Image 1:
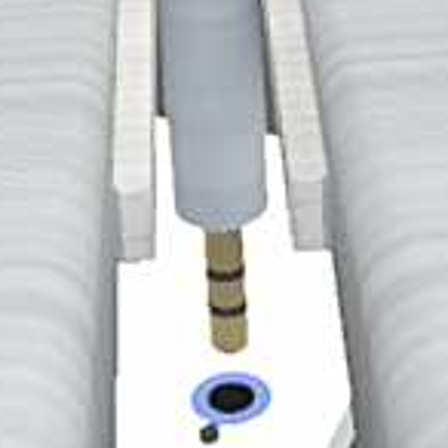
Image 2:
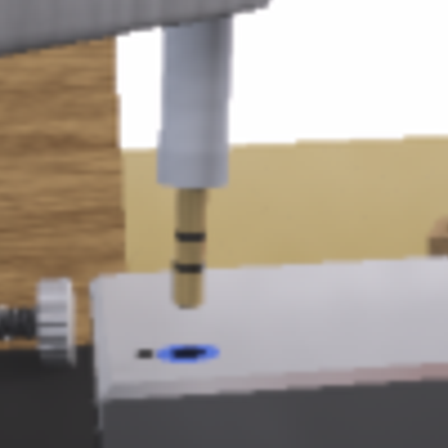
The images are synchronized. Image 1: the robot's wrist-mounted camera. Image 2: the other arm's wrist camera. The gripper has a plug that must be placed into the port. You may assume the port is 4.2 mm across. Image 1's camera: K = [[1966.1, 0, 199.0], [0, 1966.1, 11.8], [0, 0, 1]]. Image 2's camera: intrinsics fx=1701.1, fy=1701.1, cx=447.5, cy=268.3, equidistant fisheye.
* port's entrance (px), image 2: x=188, y=353
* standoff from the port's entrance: 5.5 mm
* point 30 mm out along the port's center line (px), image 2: x=178, y=86
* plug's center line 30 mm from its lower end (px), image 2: x=198, y=36
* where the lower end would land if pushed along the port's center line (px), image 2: x=189, y=353
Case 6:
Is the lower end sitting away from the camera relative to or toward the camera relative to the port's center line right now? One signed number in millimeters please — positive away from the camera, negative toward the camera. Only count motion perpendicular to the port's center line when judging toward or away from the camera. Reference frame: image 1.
0.0
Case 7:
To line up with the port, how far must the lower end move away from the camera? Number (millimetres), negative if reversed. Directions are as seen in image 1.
0.0
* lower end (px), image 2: x=187, y=306
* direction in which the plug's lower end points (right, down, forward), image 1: [0.06, 0.90, 0.43]
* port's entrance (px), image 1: x=231, y=397
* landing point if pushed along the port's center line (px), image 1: x=234, y=397
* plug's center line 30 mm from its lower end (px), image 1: x=210, y=28
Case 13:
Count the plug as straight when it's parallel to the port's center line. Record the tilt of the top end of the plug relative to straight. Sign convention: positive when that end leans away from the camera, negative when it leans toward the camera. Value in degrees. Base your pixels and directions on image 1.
3.8°
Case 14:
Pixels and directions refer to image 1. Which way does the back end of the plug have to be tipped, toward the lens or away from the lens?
Toward the lens
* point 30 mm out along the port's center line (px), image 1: x=203, y=102
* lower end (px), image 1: x=230, y=347
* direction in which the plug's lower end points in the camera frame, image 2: [-0.07, 0.97, 0.22]
